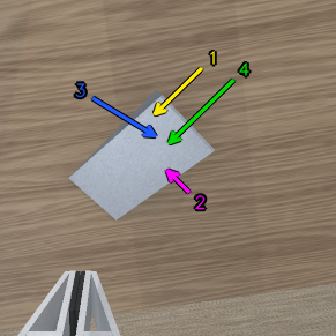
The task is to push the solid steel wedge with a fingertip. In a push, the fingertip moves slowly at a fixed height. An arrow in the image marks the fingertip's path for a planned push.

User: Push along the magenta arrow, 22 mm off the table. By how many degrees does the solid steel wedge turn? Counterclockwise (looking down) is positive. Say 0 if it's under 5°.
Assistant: 0
